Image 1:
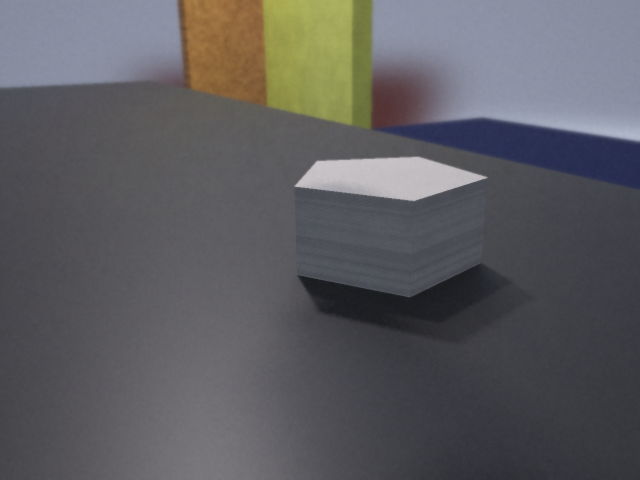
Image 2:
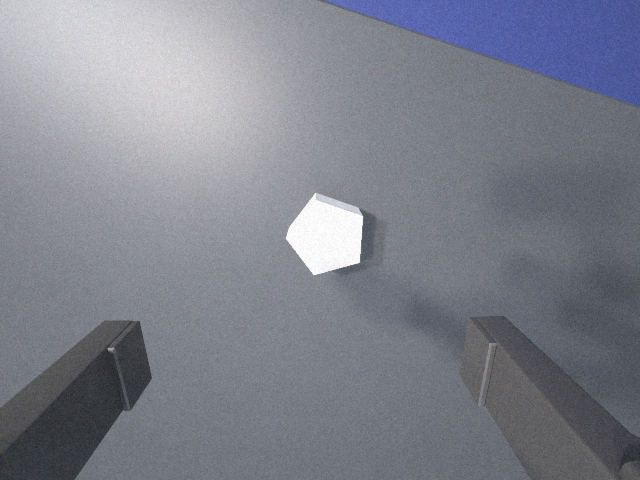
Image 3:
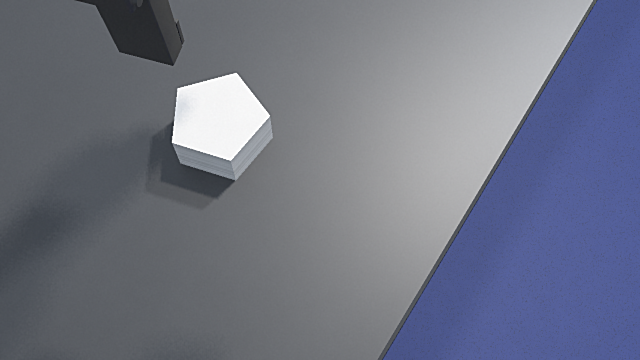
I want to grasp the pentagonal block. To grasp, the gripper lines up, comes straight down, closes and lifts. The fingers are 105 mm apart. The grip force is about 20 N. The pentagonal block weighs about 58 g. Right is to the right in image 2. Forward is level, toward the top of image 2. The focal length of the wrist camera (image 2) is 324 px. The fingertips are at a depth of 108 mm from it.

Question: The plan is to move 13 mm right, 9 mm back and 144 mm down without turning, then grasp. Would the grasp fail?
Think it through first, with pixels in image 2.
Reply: Open fingertips: (259, 237) and (397, 236)
Their height above the table: 24 mm
Way in: clear.
The fingers overlap it by 4 mm from their tips.
Width at the pads: 56 mm
Once gripped, the pads press on it head-on.
Weight: about 58 g
Center of mass: (327, 233), 1 mm horizontally from the middle of where it's gripped
The pads can hold that.
Answer: No

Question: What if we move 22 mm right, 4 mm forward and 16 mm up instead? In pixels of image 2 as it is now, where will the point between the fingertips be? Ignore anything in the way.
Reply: (382, 373)

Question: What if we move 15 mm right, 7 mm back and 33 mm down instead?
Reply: (341, 314)
